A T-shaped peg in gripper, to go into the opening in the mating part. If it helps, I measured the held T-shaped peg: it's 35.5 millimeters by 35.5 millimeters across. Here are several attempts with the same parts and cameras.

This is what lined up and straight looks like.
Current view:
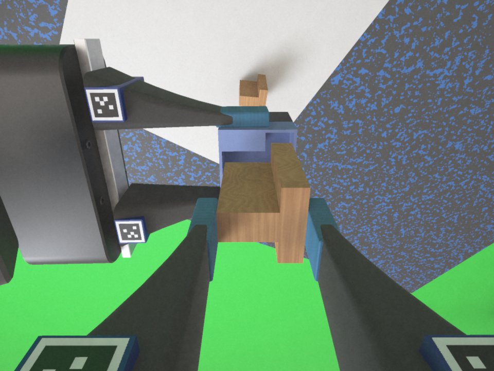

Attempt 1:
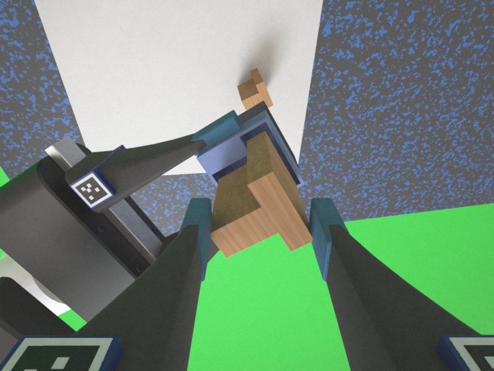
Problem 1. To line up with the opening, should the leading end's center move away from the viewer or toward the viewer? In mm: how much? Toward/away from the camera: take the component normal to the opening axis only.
1 mm toward
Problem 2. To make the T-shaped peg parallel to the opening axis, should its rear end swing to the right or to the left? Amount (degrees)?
1 deg left
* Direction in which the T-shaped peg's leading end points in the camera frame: [0.00, -0.44, 0.90]

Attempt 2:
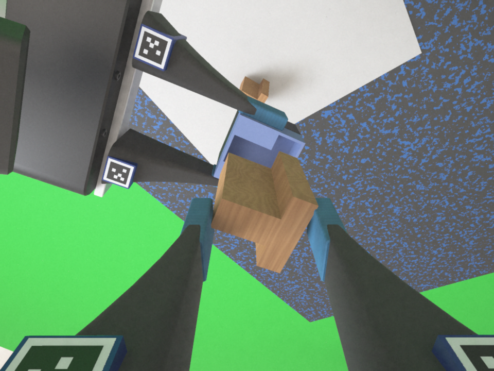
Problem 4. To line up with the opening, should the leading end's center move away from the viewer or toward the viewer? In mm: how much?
2 mm away
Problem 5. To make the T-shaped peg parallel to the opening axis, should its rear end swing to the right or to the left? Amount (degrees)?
0 deg
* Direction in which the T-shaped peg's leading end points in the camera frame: [0.00, -0.43, 0.90]

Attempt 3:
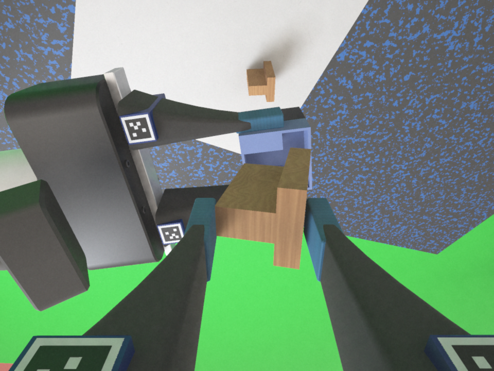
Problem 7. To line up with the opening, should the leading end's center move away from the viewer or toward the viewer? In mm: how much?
6 mm away
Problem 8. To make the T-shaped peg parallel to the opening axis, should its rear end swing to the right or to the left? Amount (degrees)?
11 deg right
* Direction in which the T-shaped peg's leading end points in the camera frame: [0.22, -0.39, 0.89]

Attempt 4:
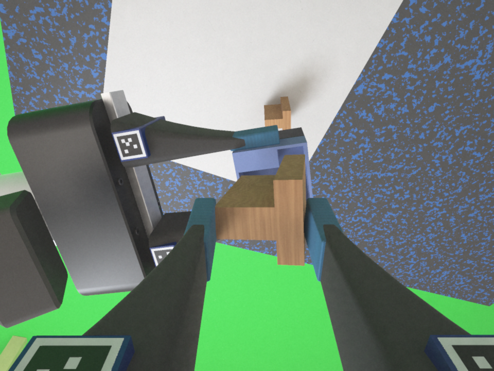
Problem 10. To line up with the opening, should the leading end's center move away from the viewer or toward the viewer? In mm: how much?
3 mm away
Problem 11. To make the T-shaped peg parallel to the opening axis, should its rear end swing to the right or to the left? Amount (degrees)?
6 deg right
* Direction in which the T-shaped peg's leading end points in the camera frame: [0.20, -0.27, 0.94]

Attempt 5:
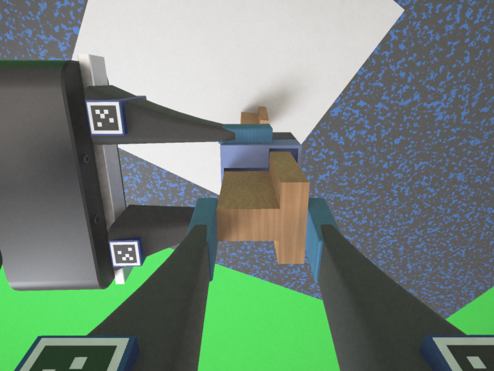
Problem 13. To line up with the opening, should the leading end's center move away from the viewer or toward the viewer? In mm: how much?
1 mm away
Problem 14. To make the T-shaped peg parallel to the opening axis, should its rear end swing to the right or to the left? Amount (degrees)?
1 deg left
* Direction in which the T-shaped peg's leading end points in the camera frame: [-0.01, -0.32, 0.95]

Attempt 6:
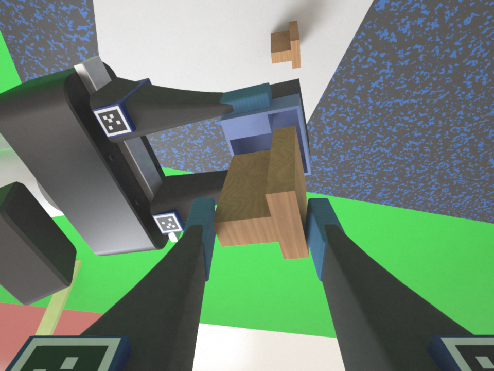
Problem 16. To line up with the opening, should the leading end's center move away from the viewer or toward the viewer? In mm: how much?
0 mm
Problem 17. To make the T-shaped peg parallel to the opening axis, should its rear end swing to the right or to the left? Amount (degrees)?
0 deg
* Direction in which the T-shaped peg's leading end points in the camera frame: [0.13, -0.59, 0.80]

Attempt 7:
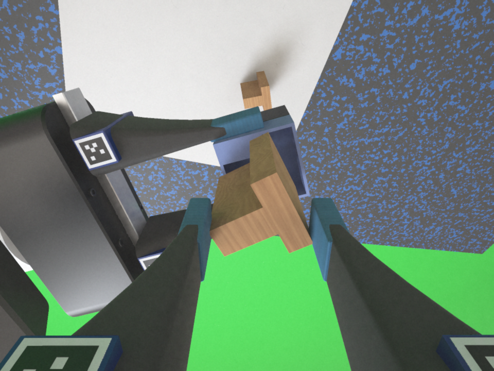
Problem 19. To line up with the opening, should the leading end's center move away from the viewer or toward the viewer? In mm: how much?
1 mm toward
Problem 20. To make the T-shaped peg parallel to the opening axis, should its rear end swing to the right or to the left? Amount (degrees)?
0 deg
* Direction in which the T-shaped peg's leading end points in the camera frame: [0.00, -0.44, 0.90]
